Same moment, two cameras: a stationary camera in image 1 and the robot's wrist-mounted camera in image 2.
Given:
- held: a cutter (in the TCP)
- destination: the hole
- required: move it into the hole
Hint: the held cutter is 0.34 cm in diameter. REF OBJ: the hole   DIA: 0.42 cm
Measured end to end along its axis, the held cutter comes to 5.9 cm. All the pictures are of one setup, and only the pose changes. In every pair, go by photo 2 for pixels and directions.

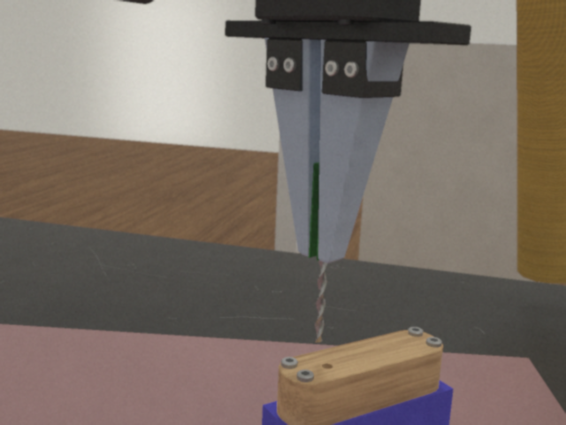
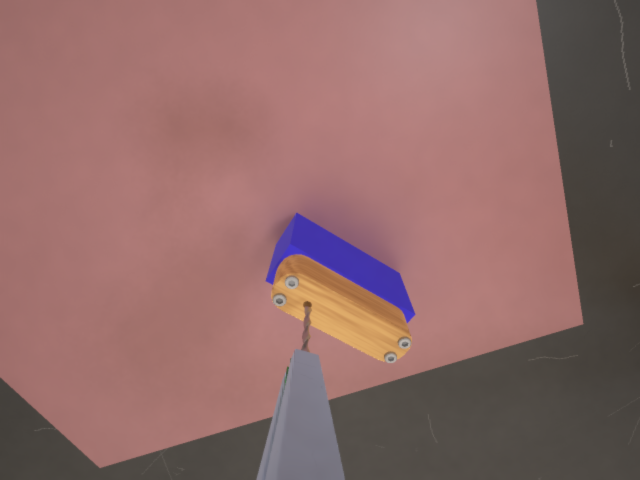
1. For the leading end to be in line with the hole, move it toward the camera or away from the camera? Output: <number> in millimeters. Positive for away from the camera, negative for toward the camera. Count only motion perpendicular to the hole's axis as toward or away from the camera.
+4.6
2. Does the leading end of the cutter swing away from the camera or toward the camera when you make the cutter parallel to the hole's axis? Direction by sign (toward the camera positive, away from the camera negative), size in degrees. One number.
0
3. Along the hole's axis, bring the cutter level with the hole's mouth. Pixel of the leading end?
[309, 296]
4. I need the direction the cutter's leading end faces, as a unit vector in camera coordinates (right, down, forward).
[0.01, -0.42, 0.91]
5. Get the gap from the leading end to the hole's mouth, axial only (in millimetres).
8.6 mm

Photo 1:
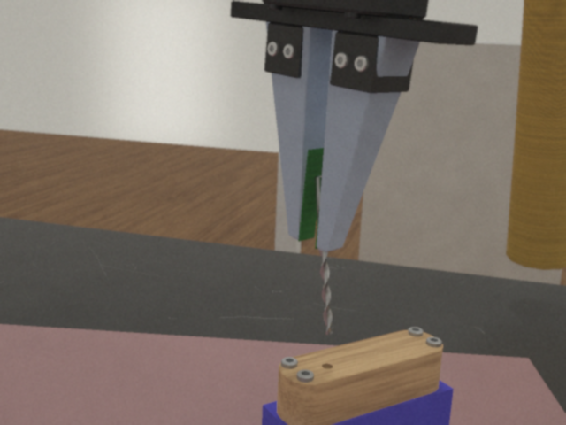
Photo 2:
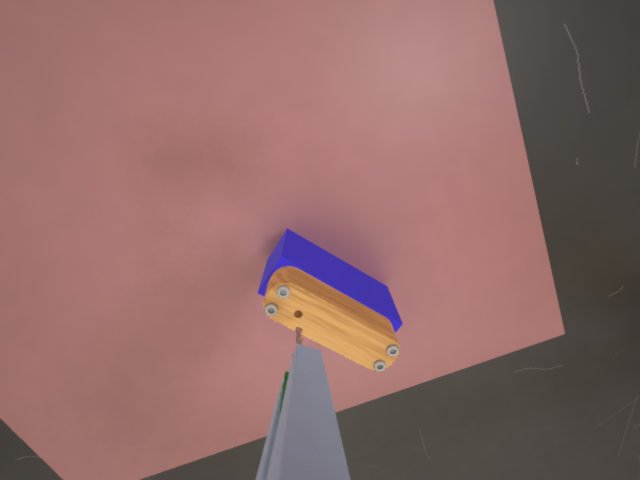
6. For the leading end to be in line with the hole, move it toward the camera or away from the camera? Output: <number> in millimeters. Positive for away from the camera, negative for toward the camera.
+0.7
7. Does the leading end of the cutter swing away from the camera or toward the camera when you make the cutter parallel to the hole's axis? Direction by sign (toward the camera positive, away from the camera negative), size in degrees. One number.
+9
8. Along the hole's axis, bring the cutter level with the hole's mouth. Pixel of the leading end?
[300, 313]
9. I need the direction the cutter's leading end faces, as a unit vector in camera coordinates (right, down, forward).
[-0.08, -0.20, 0.98]
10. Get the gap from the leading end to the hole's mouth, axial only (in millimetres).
12.6 mm
